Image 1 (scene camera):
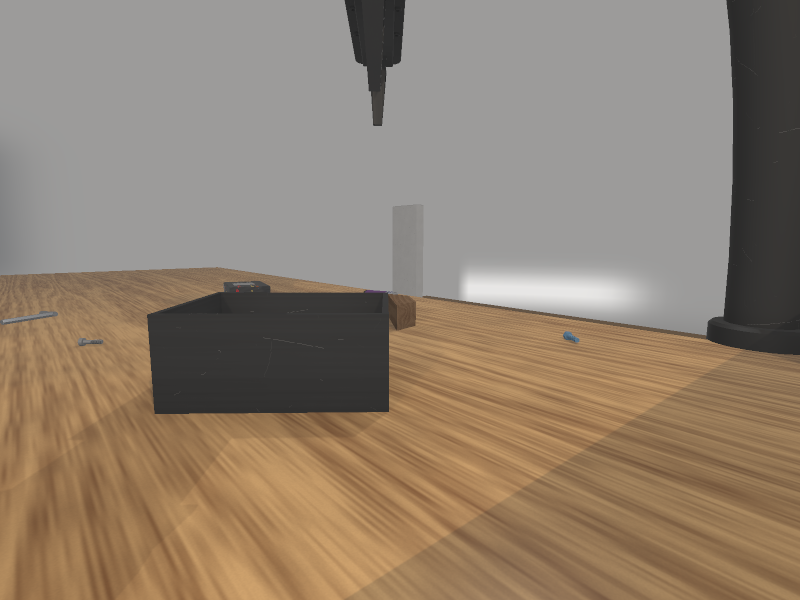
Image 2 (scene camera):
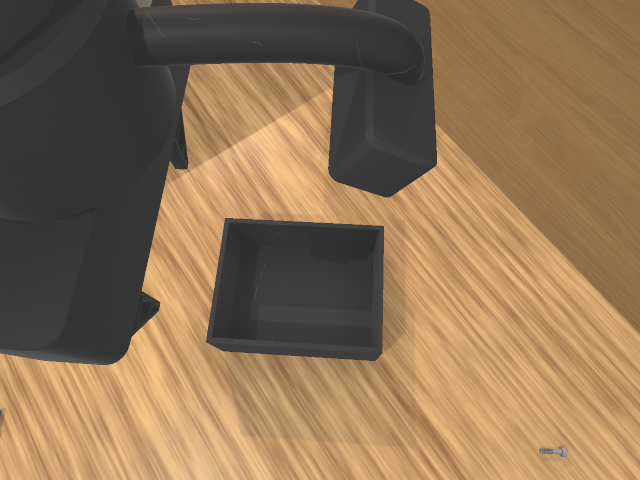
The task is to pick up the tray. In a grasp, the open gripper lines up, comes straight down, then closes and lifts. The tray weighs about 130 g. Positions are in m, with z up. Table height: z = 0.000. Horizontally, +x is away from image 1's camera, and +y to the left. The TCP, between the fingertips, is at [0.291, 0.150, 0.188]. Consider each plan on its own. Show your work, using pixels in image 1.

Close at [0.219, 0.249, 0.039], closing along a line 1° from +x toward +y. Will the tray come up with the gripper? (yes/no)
Open fingertips: [220, 336] and [157, 371]
Their height above the table: 0.039 m
Way in: clear.
The fingers overlap it by 0.020 m from their tips.
Width at the pads: 0.004 m
Once gripped, the pads press on it head-on.
Weight: about 130 g
Center of mass: [290, 353], 0.065 m horizontally from the middle of where it's gripped
The pads can hold that.
Answer: yes

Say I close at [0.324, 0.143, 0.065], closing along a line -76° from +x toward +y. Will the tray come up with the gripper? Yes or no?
Open fingertips: [339, 286] and [433, 284]
Their height above the table: 0.065 m
Way in: clear.
Between the pads: nothing. They close 0.006 m short of it.
Answer: No
